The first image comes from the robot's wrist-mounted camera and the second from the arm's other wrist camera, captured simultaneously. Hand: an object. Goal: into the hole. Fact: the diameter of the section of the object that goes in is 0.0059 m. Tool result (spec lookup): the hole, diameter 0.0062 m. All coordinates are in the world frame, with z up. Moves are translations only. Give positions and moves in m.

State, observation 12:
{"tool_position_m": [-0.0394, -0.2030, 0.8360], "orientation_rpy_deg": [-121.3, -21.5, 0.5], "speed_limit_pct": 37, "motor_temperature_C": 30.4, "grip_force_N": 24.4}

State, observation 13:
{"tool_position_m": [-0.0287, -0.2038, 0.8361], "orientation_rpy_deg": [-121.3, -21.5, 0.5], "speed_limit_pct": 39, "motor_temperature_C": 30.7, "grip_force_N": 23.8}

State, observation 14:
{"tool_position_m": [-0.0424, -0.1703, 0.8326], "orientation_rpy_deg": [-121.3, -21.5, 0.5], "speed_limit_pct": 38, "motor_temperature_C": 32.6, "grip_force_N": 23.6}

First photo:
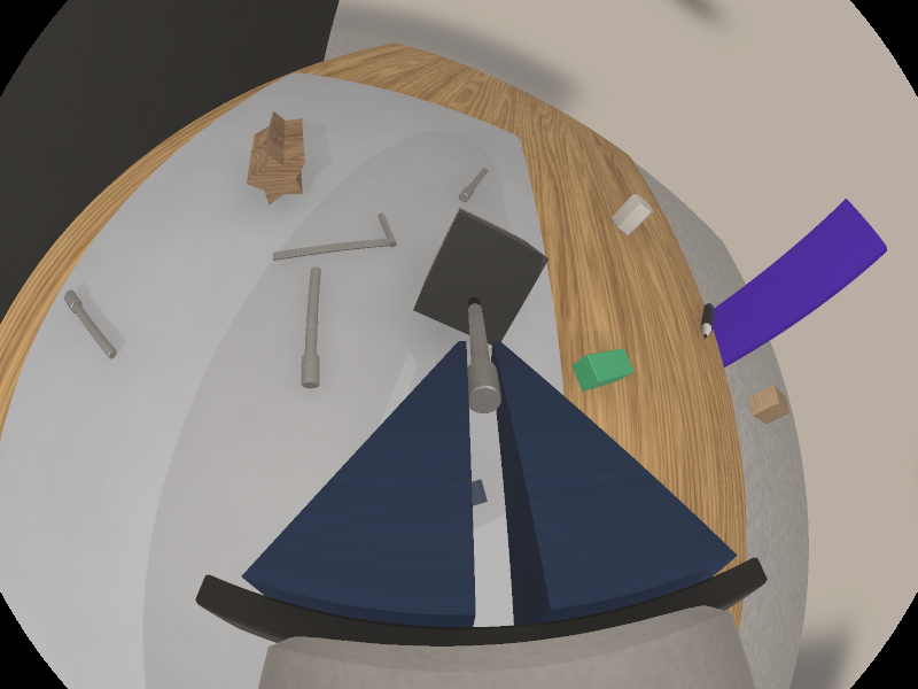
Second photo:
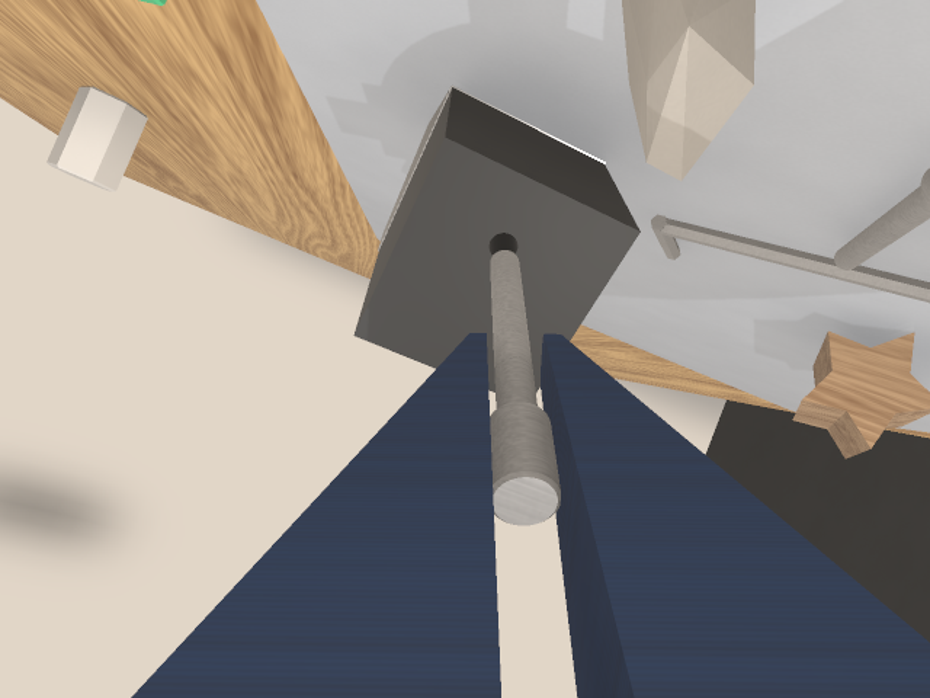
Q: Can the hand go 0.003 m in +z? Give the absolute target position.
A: [-0.0424, -0.1703, 0.8356]

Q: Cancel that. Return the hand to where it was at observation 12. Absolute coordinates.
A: [-0.0394, -0.2030, 0.8360]
